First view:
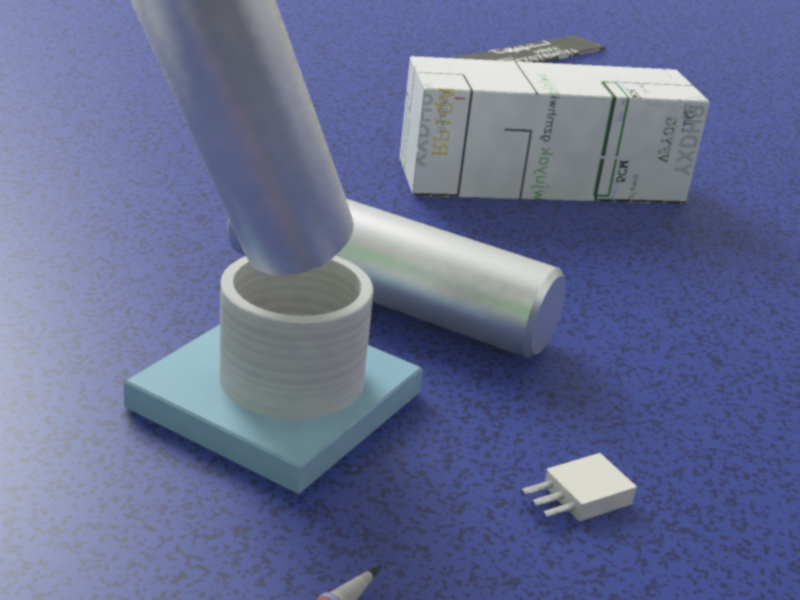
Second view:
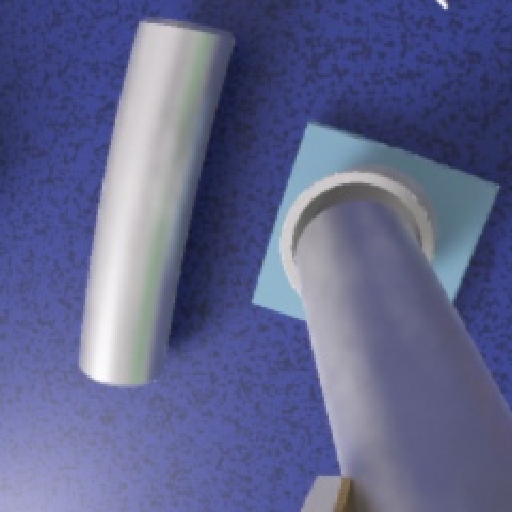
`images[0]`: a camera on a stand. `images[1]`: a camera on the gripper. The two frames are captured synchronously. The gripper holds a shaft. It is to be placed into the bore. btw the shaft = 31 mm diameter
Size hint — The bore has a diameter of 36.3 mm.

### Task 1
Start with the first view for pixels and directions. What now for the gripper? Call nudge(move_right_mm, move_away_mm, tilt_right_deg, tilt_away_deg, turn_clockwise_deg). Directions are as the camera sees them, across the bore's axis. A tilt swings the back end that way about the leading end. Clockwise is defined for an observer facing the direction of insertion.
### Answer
nudge(-0.4, 1.9, 20, 13, 0)
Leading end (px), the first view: (301, 241)
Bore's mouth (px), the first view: (297, 282)
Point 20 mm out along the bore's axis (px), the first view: (301, 219)
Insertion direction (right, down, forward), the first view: [-0.10, 0.87, 0.49]
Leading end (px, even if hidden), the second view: (354, 253)
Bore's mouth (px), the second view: (356, 247)
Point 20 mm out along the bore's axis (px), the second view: (344, 260)
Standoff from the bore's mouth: 14.1 mm
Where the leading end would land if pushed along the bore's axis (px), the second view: (362, 244)
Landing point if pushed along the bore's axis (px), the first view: (298, 286)

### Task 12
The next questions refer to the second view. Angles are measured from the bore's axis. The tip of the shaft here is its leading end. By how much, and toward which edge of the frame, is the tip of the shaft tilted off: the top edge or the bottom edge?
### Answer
16.5° toward the top edge

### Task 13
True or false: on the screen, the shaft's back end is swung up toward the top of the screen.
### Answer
False

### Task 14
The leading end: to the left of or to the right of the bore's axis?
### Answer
Right

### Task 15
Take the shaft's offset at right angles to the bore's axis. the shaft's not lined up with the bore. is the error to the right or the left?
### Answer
to the right

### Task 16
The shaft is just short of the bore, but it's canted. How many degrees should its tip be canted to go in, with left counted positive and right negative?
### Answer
-16.6°
